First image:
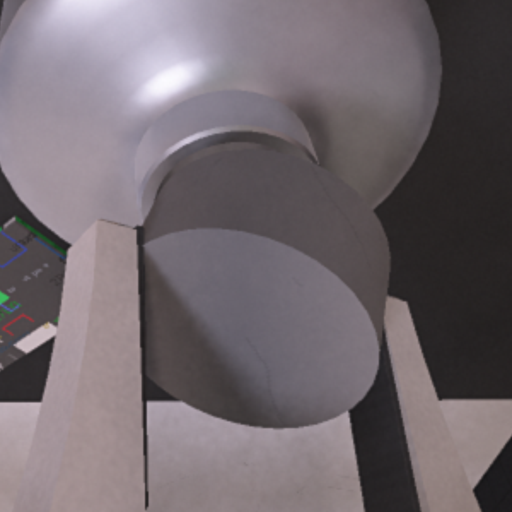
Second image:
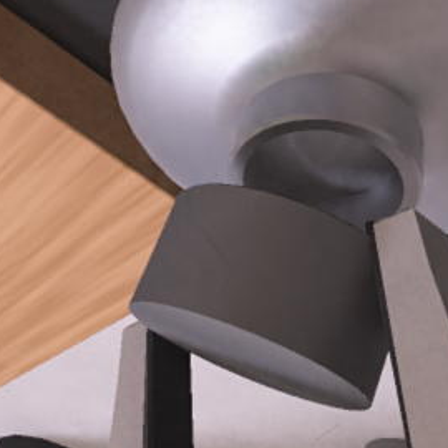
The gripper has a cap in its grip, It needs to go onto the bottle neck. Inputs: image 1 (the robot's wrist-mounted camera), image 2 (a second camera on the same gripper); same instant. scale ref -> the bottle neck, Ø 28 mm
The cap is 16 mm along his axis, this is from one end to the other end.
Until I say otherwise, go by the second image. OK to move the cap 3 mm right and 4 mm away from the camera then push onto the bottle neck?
No. Swing the cap's tail end 11.0° right and 19.2° toward the camera, pivoting on its leading end. Then make that move, and push it straight on.
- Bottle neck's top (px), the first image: (230, 203)
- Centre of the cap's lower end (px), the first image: (264, 249)
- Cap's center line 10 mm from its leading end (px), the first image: (248, 301)
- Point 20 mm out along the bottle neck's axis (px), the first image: (252, 307)
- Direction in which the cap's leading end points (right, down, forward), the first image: [0.34, -0.55, 0.76]
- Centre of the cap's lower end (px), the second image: (288, 243)
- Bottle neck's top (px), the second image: (320, 188)
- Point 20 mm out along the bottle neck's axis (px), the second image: (305, 301)
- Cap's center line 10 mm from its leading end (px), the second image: (261, 313)
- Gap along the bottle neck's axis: 14 mm
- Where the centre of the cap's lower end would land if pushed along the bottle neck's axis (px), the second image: (300, 167)
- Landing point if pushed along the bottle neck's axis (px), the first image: (247, 180)
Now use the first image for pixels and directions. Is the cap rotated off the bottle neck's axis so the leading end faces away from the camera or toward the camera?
Away
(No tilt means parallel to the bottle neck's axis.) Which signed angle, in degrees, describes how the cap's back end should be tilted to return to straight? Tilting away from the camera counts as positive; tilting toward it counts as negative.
+9.1°
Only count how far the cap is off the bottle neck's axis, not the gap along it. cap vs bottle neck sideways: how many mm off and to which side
3 mm, right
